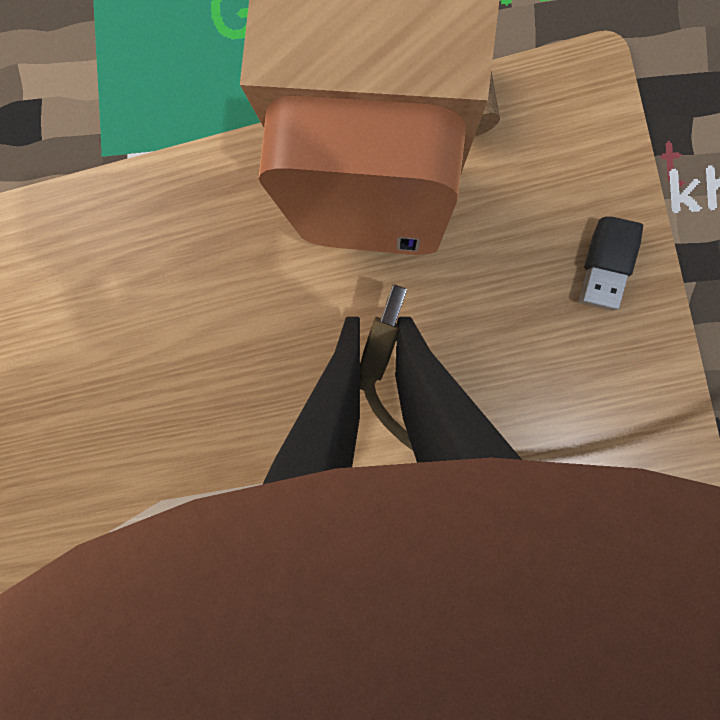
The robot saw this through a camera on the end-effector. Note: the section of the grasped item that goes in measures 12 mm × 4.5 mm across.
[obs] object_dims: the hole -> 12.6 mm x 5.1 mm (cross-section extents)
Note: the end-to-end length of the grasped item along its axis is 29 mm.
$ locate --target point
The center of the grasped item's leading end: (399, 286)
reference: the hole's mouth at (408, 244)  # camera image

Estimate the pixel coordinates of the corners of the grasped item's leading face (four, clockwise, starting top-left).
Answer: (392, 283), (405, 287), (407, 289), (393, 284)

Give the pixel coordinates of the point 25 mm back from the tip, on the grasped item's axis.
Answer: (374, 359)

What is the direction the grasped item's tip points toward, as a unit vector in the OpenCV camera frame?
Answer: [0.31, -0.93, -0.21]

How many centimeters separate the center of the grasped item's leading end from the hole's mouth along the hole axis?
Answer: 1.37 cm

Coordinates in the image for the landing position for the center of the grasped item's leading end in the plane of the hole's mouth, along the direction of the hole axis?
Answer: (404, 242)

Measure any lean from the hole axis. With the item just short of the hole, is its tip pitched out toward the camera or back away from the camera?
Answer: Out toward the camera

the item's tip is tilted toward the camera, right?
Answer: yes

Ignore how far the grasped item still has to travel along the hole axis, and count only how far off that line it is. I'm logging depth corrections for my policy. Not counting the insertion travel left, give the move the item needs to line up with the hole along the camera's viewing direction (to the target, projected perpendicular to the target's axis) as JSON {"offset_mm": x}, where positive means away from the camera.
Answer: {"offset_mm": 1.8}

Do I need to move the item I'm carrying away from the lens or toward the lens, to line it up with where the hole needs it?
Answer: I need to move it away from the lens.

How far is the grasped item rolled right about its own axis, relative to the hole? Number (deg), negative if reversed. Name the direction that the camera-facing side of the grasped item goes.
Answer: 4

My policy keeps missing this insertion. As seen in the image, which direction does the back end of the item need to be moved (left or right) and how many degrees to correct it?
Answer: Right, 13 degrees

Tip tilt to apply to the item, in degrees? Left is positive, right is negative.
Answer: +13°
